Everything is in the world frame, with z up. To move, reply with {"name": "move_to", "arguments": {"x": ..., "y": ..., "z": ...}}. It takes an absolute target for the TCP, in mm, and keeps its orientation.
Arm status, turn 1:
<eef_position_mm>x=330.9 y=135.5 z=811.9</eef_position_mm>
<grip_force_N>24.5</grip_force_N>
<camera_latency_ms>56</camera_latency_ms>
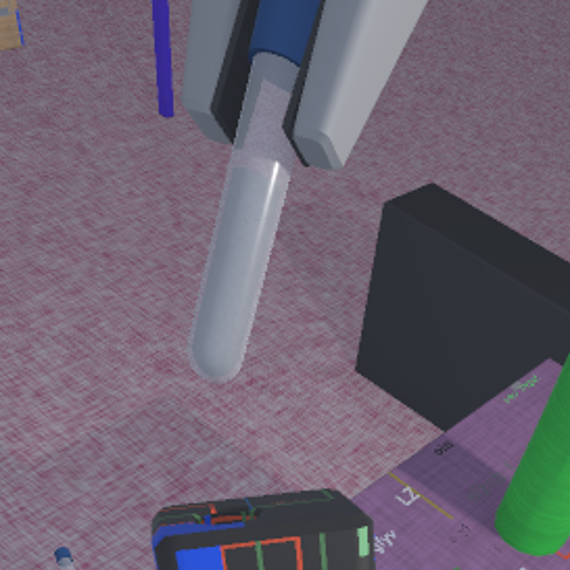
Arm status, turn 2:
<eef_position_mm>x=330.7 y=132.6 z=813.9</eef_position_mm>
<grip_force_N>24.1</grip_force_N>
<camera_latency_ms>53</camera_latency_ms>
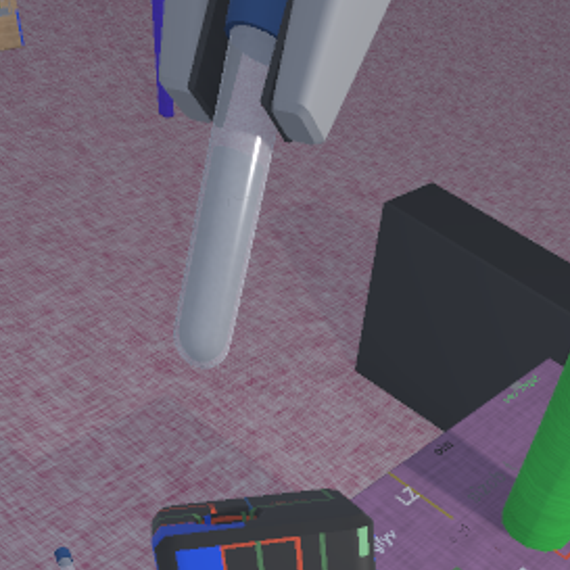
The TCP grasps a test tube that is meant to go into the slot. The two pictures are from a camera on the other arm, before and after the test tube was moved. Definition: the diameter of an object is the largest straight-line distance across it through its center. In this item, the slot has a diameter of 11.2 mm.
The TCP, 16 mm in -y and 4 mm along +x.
{"name": "move_to", "arguments": {"x": 334.7, "y": 116.6, "z": 813.9}}
